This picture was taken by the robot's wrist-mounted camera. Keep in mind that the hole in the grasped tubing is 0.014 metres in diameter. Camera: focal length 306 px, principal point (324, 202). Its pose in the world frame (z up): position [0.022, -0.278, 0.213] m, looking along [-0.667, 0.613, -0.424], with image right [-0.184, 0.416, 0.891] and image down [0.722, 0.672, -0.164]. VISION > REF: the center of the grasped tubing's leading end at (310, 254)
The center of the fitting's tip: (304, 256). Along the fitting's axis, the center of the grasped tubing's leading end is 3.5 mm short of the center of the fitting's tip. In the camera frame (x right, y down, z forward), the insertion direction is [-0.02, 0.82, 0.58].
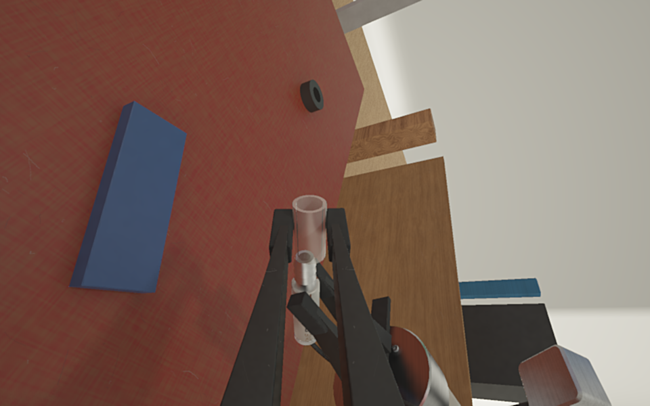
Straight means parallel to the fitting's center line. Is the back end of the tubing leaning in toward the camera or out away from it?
away
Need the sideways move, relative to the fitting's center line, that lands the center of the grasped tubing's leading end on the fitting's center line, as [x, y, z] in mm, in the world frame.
[-0.9, -1.2, -3.3]
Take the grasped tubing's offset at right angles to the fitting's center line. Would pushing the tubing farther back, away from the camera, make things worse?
No
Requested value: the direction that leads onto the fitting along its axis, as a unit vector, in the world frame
[0.21, 0.89, -0.40]
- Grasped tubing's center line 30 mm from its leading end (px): (309, 209)
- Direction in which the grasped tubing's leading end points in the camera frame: [-0.02, 0.86, 0.52]
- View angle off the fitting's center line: 45°
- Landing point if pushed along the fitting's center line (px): (310, 258)
